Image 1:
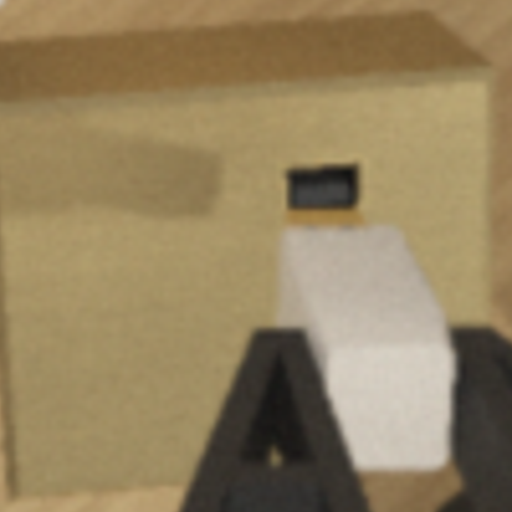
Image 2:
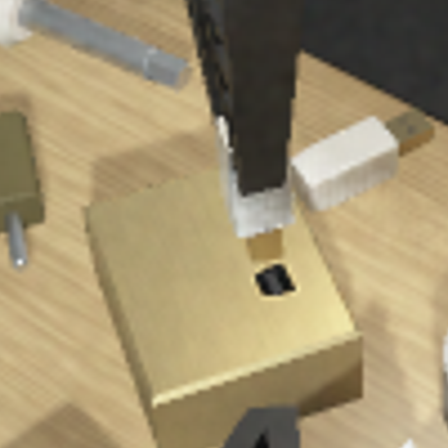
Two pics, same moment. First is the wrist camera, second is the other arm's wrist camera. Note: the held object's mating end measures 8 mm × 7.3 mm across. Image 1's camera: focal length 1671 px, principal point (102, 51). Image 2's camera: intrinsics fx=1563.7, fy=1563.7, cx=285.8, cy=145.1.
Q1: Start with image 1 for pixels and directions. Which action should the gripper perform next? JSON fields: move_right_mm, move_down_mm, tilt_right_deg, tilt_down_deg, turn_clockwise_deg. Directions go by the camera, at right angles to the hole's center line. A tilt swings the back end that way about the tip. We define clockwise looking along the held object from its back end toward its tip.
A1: {"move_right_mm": 2.4, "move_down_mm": -1.3, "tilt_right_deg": 4, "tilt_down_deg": 0, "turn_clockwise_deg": -3}

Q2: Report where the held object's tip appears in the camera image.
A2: (320, 240)

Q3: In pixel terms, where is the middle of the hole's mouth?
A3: (323, 197)

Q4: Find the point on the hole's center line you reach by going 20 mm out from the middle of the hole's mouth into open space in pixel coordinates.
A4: (368, 266)

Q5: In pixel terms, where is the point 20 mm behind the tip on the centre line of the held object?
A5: (352, 319)

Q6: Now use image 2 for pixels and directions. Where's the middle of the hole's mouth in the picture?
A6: (274, 281)

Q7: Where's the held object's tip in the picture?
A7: (263, 249)

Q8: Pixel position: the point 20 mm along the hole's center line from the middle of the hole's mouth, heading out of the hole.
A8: (269, 226)

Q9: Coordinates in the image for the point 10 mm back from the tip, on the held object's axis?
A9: (259, 219)

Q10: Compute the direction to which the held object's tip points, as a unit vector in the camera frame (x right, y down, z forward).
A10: [0.06, 0.69, 0.72]

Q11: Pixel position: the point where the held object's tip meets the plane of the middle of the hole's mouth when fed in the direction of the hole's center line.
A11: (265, 274)

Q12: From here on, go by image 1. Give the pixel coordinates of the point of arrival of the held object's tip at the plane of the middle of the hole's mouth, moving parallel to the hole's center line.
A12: (301, 209)

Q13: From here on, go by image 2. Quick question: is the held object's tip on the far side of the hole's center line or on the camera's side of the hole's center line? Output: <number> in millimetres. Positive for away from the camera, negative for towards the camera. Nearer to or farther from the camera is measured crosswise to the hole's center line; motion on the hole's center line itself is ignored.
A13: 2.1

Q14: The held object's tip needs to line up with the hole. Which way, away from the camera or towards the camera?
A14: Towards
